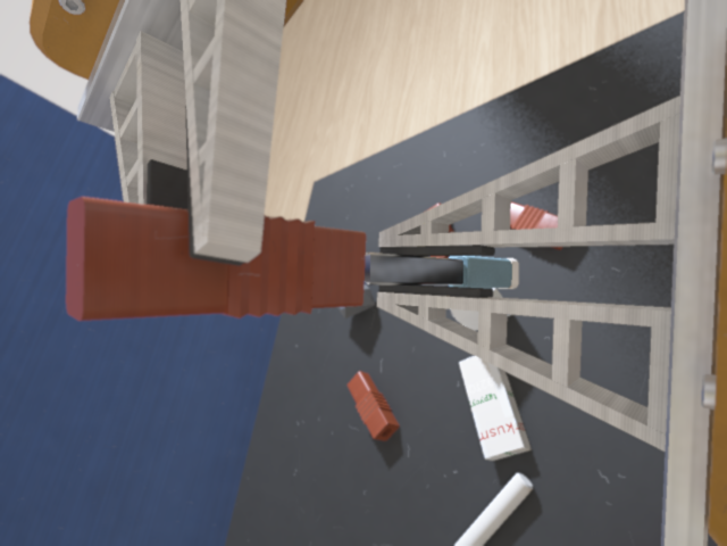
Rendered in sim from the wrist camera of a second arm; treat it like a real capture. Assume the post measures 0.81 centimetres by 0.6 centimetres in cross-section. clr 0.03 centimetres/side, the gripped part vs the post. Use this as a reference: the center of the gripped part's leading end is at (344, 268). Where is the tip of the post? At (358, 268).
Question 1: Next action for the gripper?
Twist the gripped part 3° counterclockwise, as seen from its tail end. Then slide it straight on.

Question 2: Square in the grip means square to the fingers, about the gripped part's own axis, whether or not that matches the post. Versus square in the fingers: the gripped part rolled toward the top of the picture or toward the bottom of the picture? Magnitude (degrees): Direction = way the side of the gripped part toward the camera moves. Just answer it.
down, 24°
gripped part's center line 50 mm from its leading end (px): (106, 259)
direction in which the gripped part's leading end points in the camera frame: [0.72, 0.00, 0.70]
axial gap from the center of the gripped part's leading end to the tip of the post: 4.9 mm
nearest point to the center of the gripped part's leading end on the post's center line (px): (344, 268)
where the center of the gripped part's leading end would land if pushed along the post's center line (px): (358, 268)
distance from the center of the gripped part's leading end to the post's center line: 0.0 mm
